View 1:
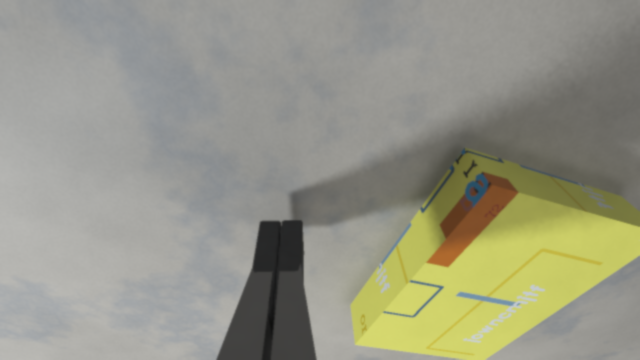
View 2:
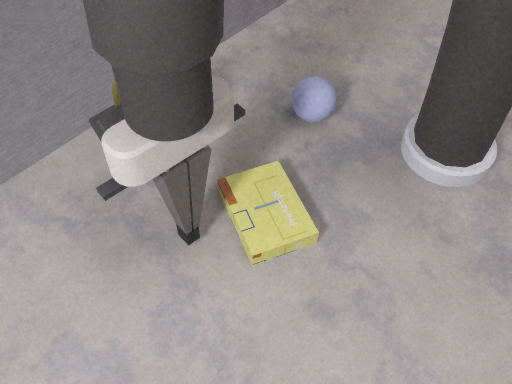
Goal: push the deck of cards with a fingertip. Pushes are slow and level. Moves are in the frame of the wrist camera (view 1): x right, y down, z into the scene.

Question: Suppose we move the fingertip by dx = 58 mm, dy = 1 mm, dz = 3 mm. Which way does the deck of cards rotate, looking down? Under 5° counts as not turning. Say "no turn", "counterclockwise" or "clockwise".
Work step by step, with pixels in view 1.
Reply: The push goes from (283, 237) to (463, 237).
In view 1, it goes mostly right.
The center of mass is at (475, 277).
The push's line passes above the center of mass.
Pushing right, above the center of mass, turns it clockwise.
Answer: clockwise

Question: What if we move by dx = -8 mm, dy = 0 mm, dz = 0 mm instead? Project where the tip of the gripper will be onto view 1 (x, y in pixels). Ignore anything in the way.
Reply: (258, 237)
